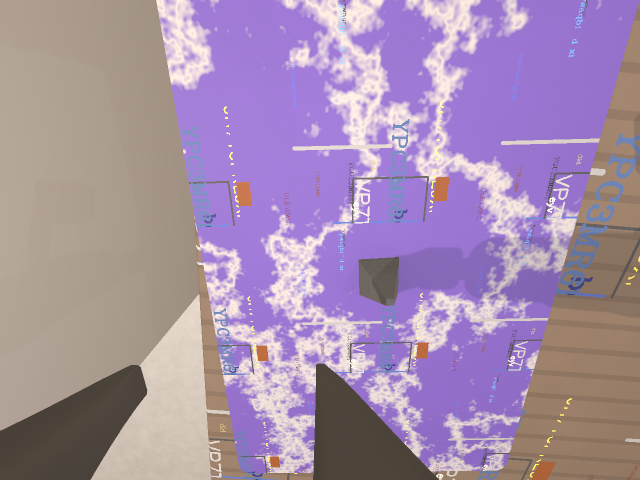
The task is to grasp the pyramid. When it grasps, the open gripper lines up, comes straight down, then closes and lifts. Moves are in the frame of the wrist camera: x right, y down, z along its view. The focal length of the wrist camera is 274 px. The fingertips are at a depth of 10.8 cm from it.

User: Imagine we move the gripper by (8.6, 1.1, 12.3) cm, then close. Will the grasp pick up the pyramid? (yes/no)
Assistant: no

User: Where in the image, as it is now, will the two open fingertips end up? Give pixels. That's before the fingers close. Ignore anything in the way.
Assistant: (339, 318) and (420, 317)

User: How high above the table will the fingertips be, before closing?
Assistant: 1.9 cm

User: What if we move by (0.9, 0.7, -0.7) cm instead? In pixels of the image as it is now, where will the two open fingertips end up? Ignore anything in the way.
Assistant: (155, 408) and (340, 407)

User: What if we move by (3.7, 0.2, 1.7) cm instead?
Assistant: (248, 363) and (397, 362)
